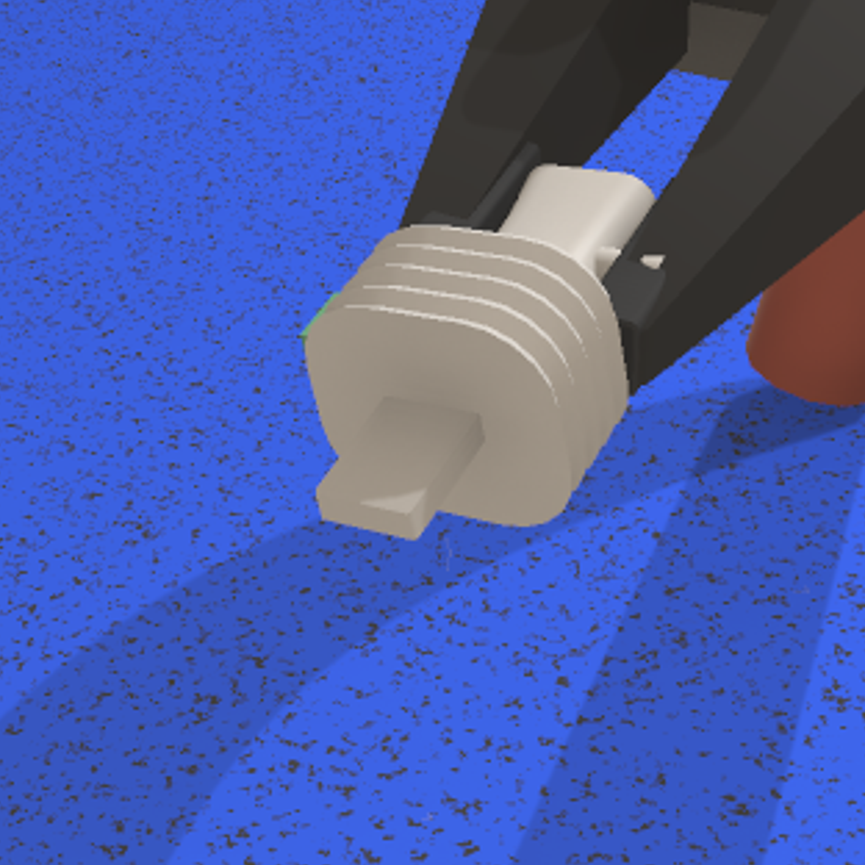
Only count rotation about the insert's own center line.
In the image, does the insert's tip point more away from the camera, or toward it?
toward
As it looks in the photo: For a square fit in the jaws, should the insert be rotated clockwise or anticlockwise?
clockwise
